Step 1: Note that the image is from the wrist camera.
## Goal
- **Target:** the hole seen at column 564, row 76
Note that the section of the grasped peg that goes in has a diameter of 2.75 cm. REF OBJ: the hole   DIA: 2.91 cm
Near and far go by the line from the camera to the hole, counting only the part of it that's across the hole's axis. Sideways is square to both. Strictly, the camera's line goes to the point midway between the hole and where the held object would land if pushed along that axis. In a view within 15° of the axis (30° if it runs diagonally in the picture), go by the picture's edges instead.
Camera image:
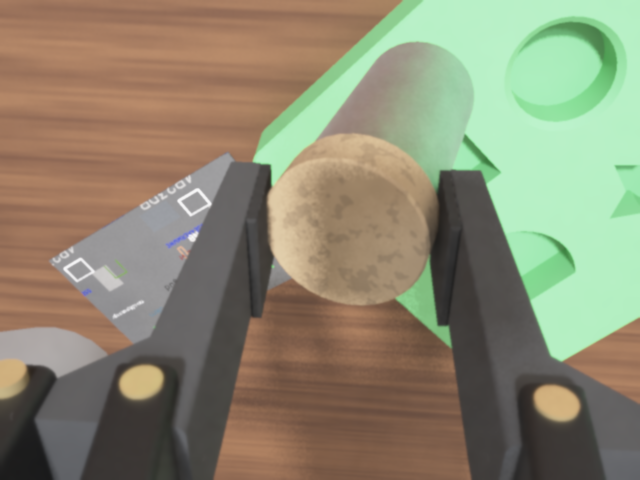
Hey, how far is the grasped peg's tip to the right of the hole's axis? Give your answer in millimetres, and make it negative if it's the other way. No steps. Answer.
-35.2
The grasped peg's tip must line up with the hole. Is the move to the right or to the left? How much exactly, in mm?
right, 35.2 mm
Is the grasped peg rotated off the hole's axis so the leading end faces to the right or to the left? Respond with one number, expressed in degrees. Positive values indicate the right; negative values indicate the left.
13
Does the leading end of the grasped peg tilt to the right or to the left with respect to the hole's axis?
right
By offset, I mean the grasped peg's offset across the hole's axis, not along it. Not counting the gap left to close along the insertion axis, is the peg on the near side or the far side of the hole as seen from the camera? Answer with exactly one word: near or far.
near
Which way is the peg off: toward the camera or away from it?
Toward the camera, 23.3 mm.
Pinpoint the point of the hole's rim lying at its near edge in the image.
(547, 30)
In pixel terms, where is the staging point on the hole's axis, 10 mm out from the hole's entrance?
(573, 89)
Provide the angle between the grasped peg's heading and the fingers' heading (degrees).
14 degrees
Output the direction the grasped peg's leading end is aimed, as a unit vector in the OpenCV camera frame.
[0.31, -0.53, 0.79]
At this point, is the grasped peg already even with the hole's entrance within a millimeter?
no
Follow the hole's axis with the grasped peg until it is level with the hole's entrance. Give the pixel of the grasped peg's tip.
(414, 60)
